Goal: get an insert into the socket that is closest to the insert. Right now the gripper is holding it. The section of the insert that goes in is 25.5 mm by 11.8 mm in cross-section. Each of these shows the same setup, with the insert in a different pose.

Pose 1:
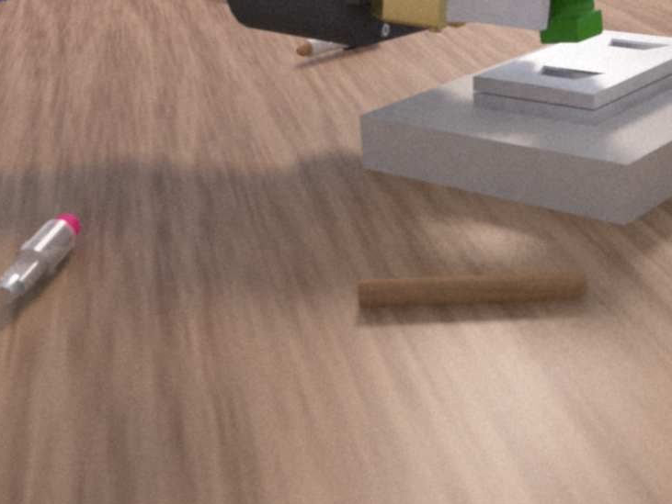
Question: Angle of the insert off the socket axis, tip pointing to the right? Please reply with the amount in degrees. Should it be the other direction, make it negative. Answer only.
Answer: 6
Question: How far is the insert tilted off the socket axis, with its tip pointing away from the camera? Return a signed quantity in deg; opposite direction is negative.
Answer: 2
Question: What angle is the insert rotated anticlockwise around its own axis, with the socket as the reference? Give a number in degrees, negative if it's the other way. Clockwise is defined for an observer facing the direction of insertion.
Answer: 9
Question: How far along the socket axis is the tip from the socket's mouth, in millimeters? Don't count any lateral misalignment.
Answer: 12.6 mm

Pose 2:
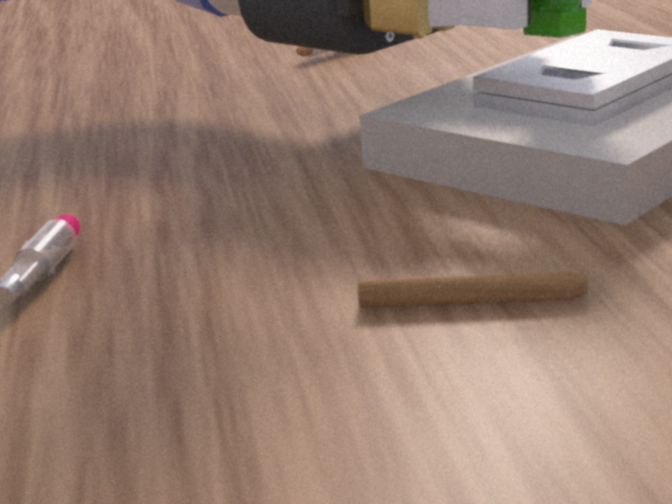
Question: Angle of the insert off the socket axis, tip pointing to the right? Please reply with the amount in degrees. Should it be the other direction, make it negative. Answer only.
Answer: 0
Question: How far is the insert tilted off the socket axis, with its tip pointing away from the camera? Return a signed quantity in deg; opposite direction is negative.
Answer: 0
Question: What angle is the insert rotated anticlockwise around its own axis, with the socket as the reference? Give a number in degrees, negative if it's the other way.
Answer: 7
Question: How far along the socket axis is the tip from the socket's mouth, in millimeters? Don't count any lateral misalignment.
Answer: 14.1 mm
